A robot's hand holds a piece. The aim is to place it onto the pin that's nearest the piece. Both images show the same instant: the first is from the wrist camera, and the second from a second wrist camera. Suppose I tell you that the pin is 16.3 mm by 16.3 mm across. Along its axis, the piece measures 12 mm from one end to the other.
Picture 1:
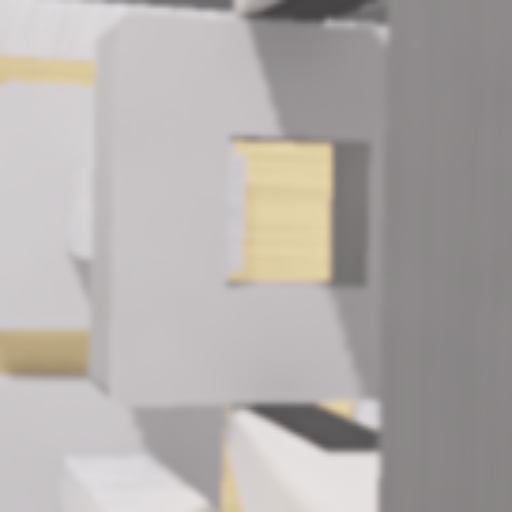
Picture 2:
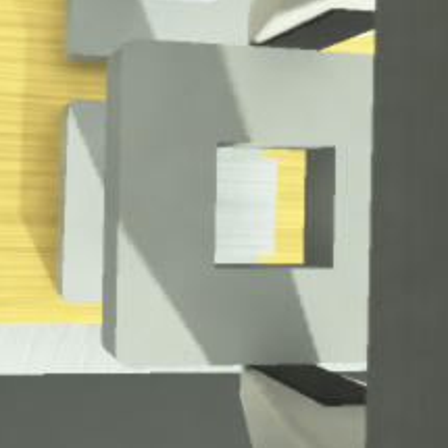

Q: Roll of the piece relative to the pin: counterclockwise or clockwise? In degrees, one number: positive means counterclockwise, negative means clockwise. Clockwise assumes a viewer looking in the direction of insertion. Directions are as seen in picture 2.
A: 0.9
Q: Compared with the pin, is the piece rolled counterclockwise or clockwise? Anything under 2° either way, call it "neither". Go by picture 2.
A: neither
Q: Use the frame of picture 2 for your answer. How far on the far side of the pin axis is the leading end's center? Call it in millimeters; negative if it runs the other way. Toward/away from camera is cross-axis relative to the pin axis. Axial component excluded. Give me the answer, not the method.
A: -3.5
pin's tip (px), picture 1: (188, 210)
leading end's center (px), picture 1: (265, 211)
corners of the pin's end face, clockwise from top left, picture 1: (132, 148), (246, 154), (242, 270), (128, 268)
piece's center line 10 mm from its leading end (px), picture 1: (293, 212)
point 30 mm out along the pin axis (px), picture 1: (254, 211)
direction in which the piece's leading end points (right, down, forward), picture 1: [-0.28, -0.01, 0.96]
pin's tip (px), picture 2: (229, 205)
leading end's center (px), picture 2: (249, 205)
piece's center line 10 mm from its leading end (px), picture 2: (271, 206)
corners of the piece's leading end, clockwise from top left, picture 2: (106, 50), (387, 67), (381, 349), (100, 354)
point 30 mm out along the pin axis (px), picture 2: (288, 206)
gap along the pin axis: 23.2 mm
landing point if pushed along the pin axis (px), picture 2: (208, 204)
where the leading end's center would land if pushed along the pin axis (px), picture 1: (212, 210)
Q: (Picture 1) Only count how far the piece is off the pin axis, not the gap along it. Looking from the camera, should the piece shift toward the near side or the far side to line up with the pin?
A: Near side
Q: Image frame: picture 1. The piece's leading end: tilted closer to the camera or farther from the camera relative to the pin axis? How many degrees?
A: 0.0°
